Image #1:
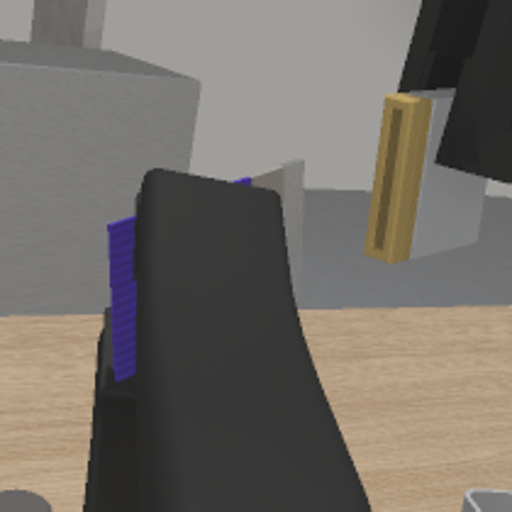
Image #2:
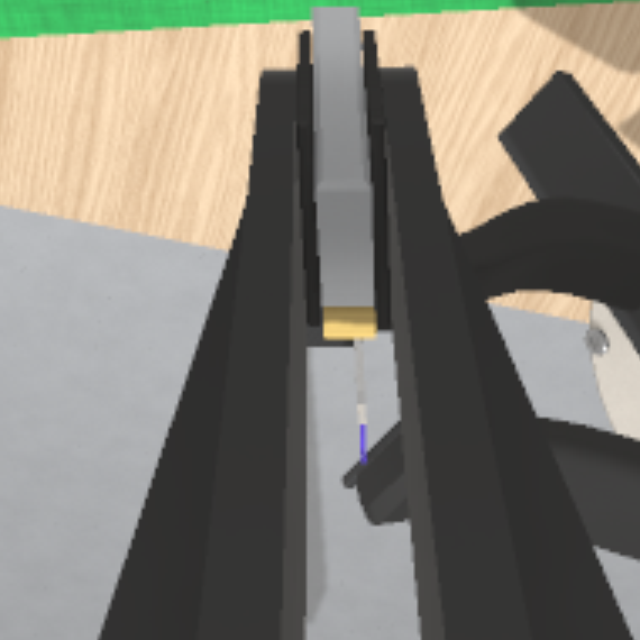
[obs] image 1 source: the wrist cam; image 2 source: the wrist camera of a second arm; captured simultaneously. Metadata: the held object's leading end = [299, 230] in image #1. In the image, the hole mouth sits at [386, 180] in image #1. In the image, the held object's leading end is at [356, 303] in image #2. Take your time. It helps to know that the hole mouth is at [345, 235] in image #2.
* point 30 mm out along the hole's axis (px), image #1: [245, 204]
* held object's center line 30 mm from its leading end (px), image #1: [132, 297]
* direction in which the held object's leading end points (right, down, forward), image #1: [0.74, -0.25, 0.62]
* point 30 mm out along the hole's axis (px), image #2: [351, 388]
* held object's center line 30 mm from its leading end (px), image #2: [360, 403]
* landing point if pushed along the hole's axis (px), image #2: [352, 201]
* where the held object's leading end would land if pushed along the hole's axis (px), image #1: [387, 212]

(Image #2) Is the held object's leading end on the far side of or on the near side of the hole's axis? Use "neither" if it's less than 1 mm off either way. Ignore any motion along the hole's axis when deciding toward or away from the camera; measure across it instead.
far side

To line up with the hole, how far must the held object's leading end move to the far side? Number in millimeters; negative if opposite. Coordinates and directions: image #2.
-5

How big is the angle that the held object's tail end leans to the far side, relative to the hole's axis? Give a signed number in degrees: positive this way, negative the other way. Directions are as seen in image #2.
8.2

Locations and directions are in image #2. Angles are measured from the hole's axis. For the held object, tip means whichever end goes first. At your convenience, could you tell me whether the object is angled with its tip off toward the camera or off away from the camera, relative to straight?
Toward

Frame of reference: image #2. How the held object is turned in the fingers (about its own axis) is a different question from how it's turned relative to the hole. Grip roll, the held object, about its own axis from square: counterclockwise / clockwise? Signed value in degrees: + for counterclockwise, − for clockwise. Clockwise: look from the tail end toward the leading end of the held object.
22.1
